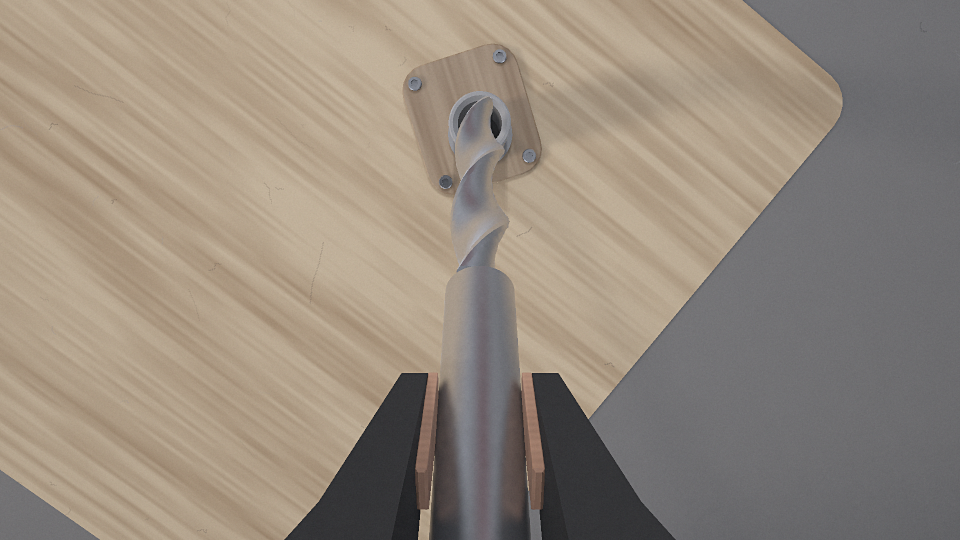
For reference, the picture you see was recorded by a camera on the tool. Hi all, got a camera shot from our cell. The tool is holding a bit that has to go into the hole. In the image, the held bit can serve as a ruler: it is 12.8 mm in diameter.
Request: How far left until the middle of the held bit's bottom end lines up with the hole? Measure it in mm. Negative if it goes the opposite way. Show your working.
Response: Lower end at (480, 116), hole at (479, 123)
Gap along the axis ≈ 7.6 mm
Pushed straight in, it lands at (480, 119)
Its miss has a component of 0.2 px right
Scale that way ≈ 3.42 px/mm
Offset = 0.2 / 3.42 = 0.1 mm
Final answer: 0.1
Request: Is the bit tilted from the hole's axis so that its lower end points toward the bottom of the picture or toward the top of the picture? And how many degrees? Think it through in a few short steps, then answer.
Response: Lower end at (480, 116)
50 mm back along its center line: (480, 215)
If it were straight, that would be at (479, 85)
The difference has a component of 127.5 px toward the bottom of the picture
At about 4.86 px/mm, that's 127.5 / 4.86 = 26.2 mm
Its upper end leans asin(26.2 / 50) = 32° that way, so its lower end points toward the top of the picture
Final answer: up, 32 degrees
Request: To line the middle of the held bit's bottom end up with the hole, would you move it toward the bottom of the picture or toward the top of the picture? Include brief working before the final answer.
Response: Lower end at (480, 116), hole at (479, 123)
Gap along the axis ≈ 7.6 mm
Pushed straight in, it lands at (480, 119)
Its miss has a component of 3.4 px toward the top of the picture
Scale that way ≈ 3.49 px/mm
Offset = 3.4 / 3.49 = 1.0 mm
Final answer: down
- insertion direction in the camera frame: [0.00, -0.12, 0.99]
